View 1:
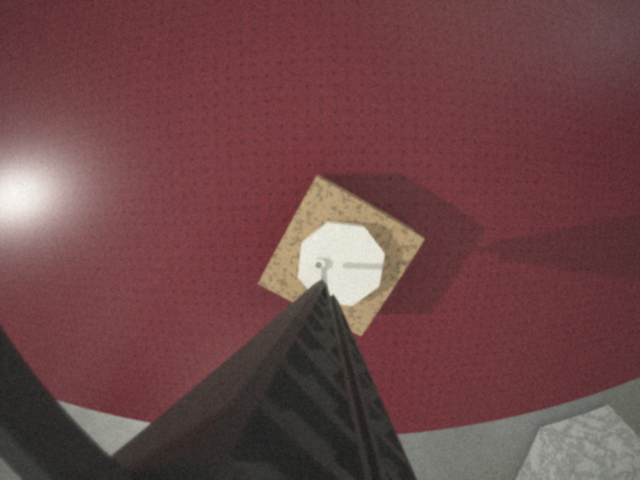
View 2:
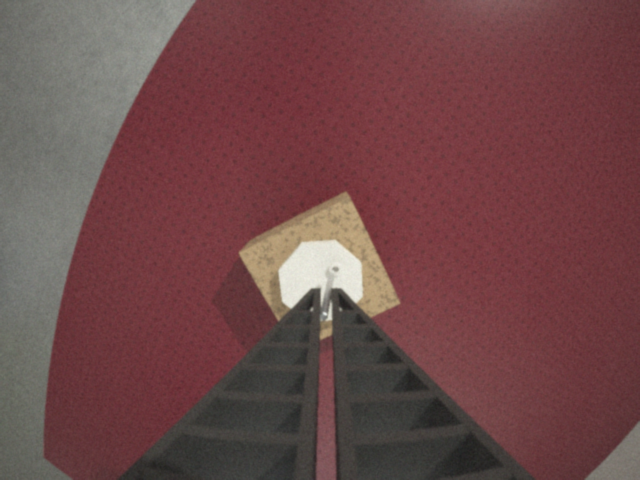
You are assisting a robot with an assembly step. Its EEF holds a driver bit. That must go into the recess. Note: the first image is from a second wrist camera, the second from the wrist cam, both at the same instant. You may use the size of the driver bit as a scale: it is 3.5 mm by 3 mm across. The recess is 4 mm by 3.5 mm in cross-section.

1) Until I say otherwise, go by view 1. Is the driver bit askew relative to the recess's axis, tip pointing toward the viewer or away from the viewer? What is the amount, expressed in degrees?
4 degrees toward
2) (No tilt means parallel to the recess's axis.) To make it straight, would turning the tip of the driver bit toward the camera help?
No
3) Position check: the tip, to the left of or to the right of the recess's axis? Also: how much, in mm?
2.7 mm right
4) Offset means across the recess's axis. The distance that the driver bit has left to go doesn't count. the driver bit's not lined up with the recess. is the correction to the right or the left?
to the left
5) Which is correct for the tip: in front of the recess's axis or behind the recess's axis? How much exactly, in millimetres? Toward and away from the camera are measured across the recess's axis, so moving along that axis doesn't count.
0.7 mm behind
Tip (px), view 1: [323, 269]
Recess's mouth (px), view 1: [318, 265]
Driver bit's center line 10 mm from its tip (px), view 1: [324, 276]
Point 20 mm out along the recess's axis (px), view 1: [317, 278]
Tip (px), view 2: [331, 275]
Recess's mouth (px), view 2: [335, 269]
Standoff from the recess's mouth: 4.1 mm
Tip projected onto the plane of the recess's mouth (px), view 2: [331, 272]
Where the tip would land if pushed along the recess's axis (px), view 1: [323, 266]
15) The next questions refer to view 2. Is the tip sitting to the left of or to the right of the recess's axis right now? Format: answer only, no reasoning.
Left
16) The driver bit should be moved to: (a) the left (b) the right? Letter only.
b
